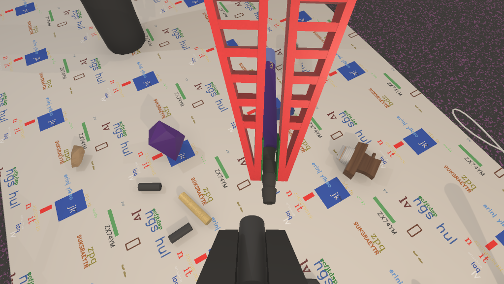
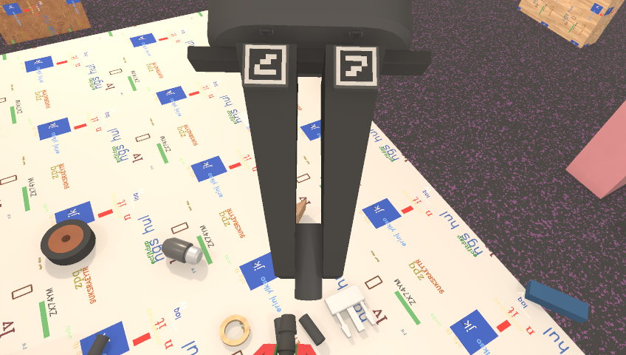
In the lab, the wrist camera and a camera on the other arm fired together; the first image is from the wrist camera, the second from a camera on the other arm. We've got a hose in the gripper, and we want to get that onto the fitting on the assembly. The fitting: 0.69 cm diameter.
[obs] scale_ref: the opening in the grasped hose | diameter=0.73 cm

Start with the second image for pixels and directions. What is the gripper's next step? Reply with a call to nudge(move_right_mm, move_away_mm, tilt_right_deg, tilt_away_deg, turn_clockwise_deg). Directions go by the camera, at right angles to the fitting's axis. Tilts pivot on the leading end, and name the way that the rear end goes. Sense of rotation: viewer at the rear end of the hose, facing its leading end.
nudge(-7.5, -3.0, 1, 31, 0)
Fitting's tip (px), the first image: [269, 203]
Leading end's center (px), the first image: [252, 223]
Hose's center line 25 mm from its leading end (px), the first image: [252, 277]
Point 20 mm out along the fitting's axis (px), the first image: [269, 251]
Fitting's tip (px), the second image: [288, 316]
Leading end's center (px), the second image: [308, 298]
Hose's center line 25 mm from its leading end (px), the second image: [308, 234]
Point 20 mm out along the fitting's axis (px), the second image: [290, 267]
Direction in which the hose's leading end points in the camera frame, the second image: [-0.01, 0.99, -0.14]
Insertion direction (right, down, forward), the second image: [-0.01, 0.78, -0.63]
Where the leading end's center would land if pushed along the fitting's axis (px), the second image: [308, 319]
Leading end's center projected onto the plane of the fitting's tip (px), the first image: [252, 204]
